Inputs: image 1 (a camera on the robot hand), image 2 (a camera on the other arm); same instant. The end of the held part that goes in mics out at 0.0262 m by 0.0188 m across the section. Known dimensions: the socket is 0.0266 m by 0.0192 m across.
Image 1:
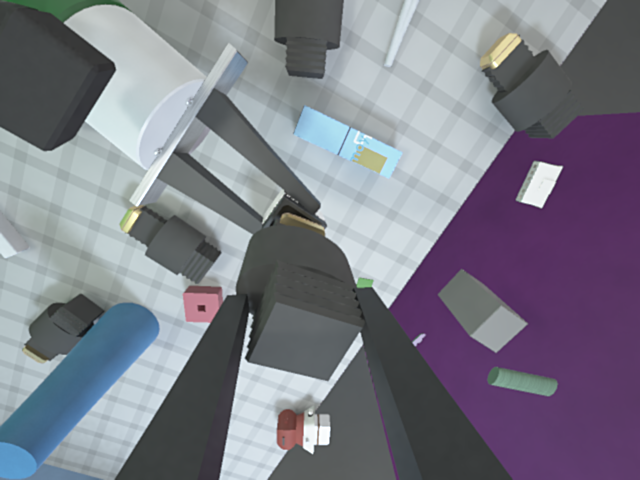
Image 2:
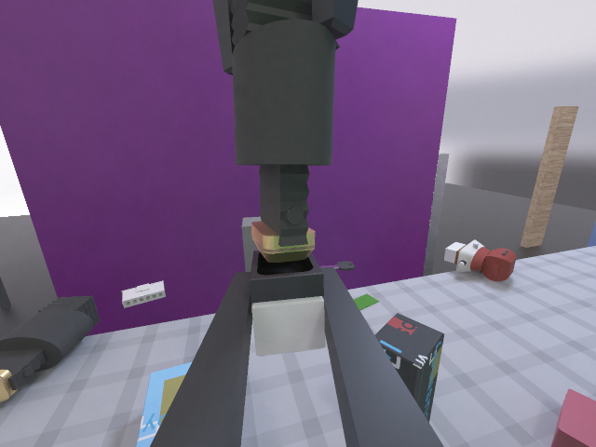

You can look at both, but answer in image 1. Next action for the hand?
Swing the held part's rear end 2 degrees right and 2 degrees closer to the camera, pivoting on its tip. Roll it 13 degrees clockwise, as seen from its rear end. Move the held part 2.2 mm left and 1.1 mm closer to the camera. Then slide it straight in.
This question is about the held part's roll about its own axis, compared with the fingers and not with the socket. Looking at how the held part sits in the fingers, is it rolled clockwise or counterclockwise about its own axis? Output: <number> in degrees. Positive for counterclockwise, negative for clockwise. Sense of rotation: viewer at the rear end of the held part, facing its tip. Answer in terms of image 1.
-25
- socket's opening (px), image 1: (294, 227)
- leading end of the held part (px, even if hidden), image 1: (299, 230)
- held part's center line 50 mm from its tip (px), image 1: (301, 277)
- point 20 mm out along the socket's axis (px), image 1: (296, 241)
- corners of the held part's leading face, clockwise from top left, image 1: (287, 213), (319, 225), (310, 246), (278, 235)
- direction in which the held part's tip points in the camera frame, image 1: [-0.08, -0.44, 0.90]
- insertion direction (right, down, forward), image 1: [-0.12, -0.39, 0.91]
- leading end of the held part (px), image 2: (281, 252)
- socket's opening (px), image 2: (283, 260)
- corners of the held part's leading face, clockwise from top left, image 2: (256, 247), (290, 244), (309, 259), (268, 263)
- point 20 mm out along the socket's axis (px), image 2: (280, 207)
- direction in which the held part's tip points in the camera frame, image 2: [-0.01, 0.98, 0.20]
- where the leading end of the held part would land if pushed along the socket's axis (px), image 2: (281, 258)
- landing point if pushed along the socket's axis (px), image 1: (298, 229)
